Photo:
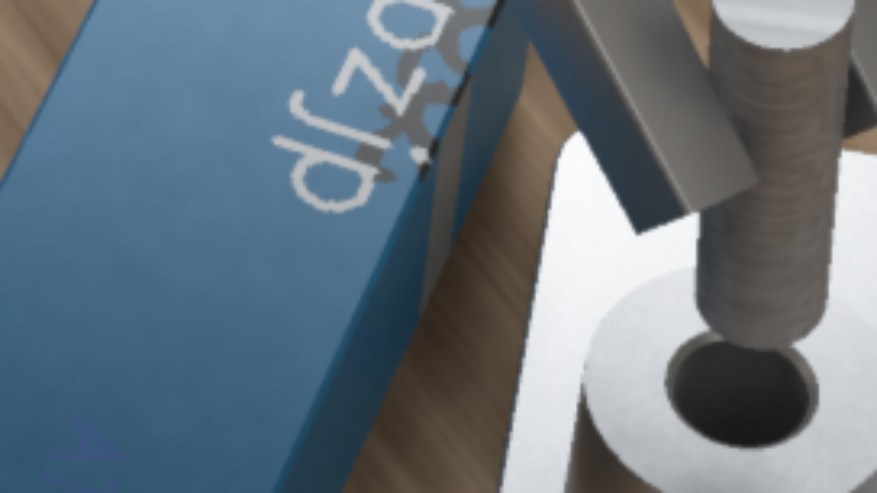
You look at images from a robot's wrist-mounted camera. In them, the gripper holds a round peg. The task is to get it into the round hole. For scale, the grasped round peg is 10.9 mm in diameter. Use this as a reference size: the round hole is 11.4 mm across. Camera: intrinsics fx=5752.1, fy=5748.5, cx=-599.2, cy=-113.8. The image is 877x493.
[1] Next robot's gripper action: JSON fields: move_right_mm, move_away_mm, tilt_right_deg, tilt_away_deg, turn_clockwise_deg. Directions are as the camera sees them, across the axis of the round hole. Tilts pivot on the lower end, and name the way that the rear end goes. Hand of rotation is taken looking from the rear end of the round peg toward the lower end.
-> {"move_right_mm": 0.0, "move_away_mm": 0.1, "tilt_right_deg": 4, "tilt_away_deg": 4, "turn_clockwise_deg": 0}
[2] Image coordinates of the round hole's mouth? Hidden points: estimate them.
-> [742, 387]
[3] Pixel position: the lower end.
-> [760, 294]
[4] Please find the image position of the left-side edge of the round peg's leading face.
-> [695, 283]
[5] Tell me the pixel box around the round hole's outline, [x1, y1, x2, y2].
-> [674, 333, 810, 441]
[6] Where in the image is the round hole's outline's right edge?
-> [809, 401]
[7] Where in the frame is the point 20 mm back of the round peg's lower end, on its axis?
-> [771, 156]
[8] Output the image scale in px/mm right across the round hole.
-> 12.0
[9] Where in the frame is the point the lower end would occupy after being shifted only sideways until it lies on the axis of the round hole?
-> [760, 294]
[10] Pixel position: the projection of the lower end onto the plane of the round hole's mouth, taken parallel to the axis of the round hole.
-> [742, 388]
